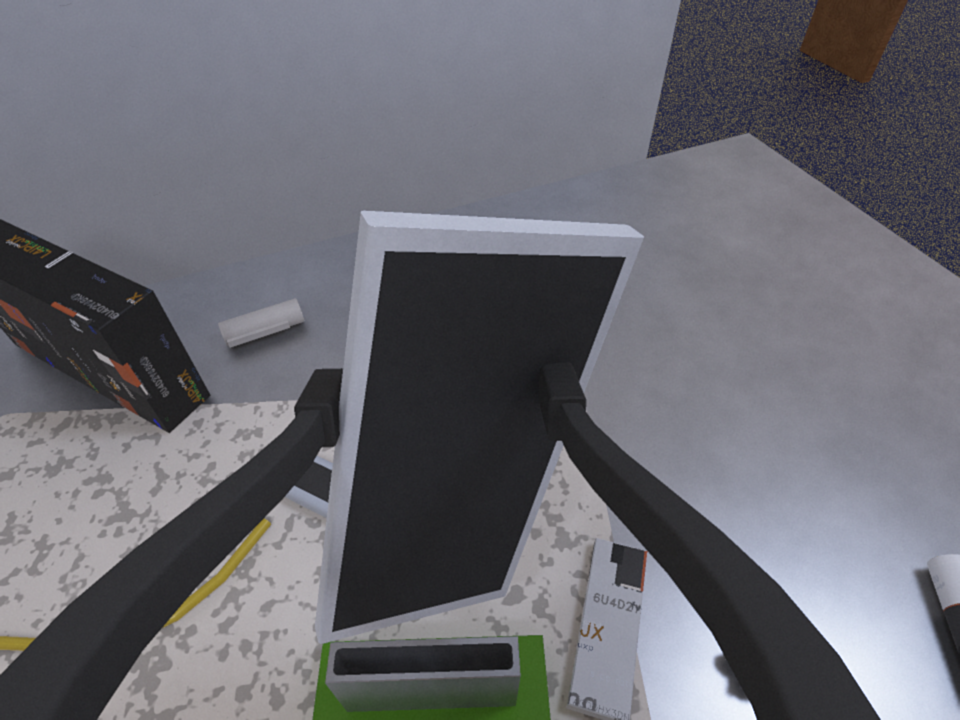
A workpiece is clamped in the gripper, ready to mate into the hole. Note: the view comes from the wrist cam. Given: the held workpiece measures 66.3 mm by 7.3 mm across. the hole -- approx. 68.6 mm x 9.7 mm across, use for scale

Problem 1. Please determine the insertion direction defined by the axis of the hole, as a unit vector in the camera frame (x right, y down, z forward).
[0.01, 0.66, 0.75]
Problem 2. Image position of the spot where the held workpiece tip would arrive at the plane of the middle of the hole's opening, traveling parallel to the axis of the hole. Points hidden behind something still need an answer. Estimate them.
(425, 646)
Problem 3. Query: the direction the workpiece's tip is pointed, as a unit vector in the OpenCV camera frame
[-0.21, 0.82, 0.54]
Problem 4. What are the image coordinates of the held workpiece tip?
(416, 609)
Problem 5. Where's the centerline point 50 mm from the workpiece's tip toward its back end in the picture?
(442, 507)
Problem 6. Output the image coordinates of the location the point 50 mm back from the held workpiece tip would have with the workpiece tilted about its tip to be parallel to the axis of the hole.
(400, 544)
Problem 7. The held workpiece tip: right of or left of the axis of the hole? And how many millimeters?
Right, 2 mm
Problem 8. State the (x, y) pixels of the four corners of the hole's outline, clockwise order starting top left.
(335, 648), (512, 642), (513, 669), (332, 675)
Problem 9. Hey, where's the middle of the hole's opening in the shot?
(423, 658)
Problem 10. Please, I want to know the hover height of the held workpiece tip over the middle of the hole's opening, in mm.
41 mm
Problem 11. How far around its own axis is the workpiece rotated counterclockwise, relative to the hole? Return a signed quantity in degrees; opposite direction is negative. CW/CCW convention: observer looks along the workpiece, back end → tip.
+20
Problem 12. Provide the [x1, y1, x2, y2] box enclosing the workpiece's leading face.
[314, 578, 506, 644]
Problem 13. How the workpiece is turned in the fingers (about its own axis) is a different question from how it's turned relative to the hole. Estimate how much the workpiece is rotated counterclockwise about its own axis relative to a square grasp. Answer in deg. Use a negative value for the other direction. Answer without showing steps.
+22
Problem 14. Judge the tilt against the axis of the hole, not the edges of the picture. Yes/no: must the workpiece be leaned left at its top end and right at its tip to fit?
yes
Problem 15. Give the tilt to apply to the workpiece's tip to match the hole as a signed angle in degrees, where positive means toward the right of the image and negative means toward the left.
+17°
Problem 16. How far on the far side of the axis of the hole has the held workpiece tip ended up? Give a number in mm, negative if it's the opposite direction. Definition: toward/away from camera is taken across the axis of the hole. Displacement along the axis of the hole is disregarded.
+4
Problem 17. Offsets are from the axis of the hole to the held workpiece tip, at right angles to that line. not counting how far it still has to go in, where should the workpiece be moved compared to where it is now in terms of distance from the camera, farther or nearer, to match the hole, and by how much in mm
nearer, 4 mm
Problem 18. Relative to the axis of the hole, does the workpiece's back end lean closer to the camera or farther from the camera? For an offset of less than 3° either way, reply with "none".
Farther
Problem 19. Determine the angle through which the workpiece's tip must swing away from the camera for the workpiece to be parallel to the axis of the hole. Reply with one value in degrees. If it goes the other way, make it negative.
+10
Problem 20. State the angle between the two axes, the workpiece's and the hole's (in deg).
20°
